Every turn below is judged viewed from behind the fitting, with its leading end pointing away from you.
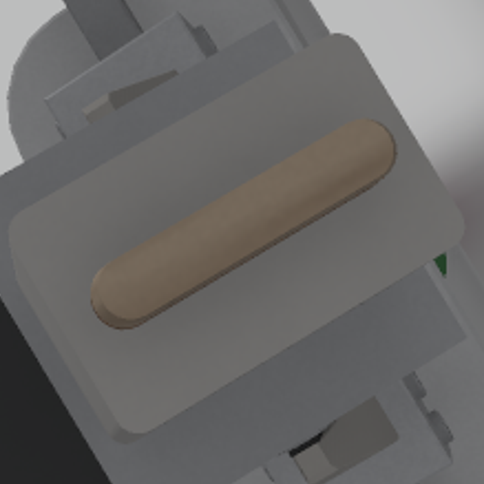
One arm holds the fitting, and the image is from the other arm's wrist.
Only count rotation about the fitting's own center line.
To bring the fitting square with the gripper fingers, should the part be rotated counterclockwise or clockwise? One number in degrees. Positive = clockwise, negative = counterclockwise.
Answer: 0
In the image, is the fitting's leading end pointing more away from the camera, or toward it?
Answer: toward
